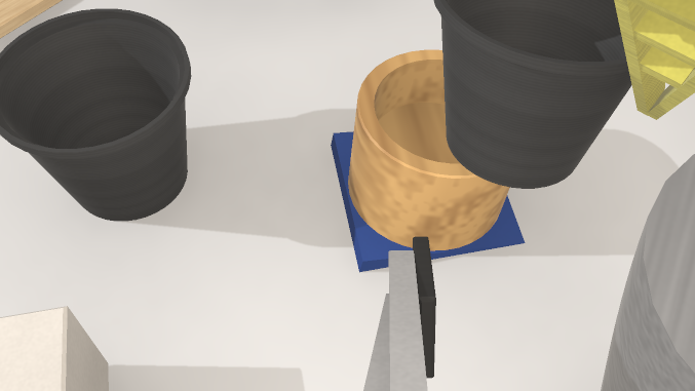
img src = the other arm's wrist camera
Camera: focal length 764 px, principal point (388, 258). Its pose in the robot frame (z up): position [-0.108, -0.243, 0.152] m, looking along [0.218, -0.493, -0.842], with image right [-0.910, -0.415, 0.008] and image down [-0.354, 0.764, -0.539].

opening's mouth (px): (445, 108)
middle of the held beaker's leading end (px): (512, 141)
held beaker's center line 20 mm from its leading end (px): (535, 61)
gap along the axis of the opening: 3 mm
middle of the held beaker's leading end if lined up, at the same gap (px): (447, 99)
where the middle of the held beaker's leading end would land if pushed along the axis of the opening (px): (509, 150)
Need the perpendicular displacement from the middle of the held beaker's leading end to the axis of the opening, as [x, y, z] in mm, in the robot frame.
[16.7, -4.4, 1.2]
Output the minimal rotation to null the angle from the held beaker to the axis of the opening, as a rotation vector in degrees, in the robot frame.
[-6, -4, -1]
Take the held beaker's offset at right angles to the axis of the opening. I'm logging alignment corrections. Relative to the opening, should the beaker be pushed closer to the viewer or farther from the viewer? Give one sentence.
It should be pushed farther from the viewer.
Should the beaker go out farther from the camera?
Yes
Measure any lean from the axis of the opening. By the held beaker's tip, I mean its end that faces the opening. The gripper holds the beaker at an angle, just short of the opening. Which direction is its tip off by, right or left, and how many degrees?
Right, 3 degrees
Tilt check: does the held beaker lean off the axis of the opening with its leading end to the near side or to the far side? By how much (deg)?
6° to the near side
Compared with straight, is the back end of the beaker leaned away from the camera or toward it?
Away from the camera
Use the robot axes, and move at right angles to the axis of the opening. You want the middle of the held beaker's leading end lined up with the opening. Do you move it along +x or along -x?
+x
